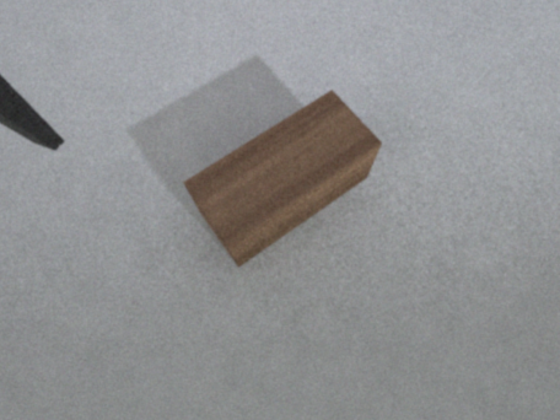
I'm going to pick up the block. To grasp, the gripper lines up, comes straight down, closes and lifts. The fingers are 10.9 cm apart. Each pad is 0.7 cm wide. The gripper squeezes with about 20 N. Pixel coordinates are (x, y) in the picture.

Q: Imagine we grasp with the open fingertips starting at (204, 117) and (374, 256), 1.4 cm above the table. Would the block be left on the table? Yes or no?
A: No
